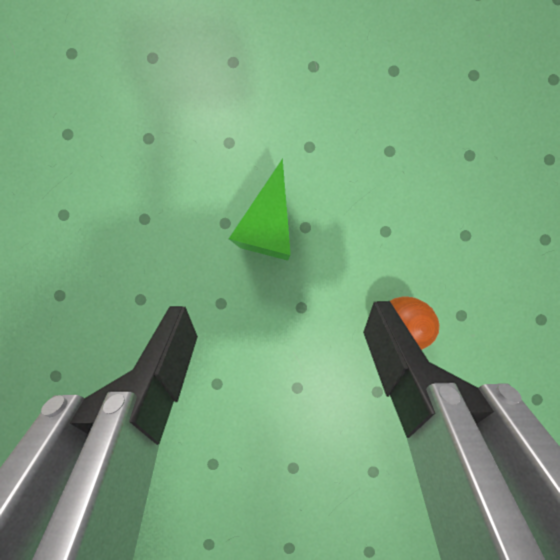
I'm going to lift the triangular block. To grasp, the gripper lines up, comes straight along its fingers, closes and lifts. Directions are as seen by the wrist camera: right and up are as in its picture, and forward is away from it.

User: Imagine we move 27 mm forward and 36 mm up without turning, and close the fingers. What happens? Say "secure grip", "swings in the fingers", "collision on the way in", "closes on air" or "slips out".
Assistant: slips out
